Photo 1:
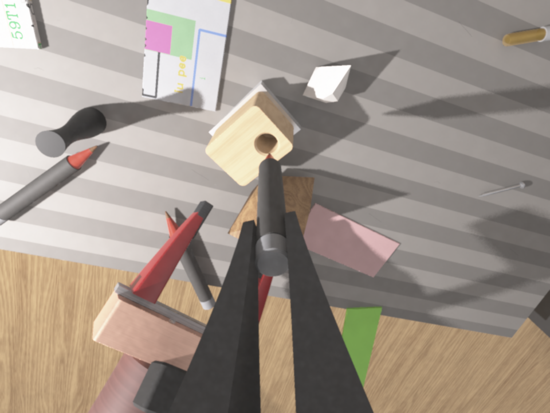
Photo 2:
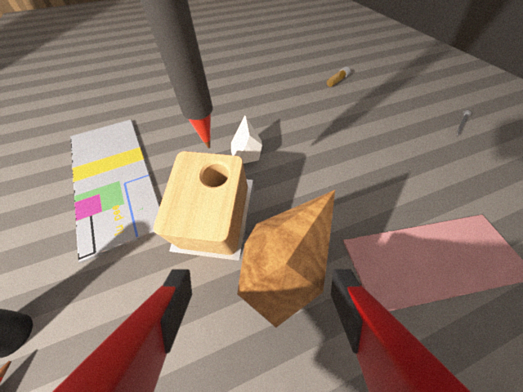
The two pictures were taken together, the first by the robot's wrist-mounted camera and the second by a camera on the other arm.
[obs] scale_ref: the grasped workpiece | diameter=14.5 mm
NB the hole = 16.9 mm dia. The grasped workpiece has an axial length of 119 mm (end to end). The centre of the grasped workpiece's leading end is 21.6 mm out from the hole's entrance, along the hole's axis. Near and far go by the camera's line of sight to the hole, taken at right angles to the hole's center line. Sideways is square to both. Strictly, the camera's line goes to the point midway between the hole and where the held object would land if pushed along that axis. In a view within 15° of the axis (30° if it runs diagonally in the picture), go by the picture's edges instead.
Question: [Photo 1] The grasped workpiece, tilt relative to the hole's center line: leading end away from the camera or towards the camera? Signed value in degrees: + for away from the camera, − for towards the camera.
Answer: 5.7
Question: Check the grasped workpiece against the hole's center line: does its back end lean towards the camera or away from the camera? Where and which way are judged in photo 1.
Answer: Towards
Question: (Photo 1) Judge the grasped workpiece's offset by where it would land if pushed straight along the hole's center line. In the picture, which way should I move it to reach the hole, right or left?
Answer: left
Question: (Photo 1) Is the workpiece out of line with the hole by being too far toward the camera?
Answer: Yes
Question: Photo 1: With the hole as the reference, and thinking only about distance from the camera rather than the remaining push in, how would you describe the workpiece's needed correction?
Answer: Further from the camera
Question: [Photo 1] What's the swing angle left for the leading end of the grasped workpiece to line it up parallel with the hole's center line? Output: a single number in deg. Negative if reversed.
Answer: -4.2
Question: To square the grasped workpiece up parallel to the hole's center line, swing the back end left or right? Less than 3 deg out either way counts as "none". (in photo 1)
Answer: Left
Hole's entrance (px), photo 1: (267, 144)
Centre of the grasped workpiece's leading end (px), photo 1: (269, 153)
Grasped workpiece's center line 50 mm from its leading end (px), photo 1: (270, 185)
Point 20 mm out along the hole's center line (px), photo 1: (264, 156)
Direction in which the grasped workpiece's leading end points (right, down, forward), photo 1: [-0.03, -0.50, 0.87]
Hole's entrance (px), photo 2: (215, 174)
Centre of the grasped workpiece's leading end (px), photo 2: (209, 147)
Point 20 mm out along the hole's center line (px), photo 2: (207, 155)
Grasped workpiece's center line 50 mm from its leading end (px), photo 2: (181, 57)
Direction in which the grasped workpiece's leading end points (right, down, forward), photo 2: [0.03, 0.53, 0.85]
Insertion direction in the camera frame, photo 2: [0.05, 0.42, 0.90]
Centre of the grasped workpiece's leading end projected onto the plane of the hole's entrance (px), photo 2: (217, 167)
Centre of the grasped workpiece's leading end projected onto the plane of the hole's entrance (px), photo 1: (271, 141)
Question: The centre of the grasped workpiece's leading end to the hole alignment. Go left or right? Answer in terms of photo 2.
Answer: Left
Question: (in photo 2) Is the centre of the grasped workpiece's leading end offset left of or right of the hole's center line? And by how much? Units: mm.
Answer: Right, 2.7 mm
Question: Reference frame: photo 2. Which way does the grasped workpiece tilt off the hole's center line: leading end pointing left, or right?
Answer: Left
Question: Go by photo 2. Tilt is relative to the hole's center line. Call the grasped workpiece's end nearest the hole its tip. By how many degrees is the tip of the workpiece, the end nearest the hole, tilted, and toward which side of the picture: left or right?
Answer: 3.6° to the left
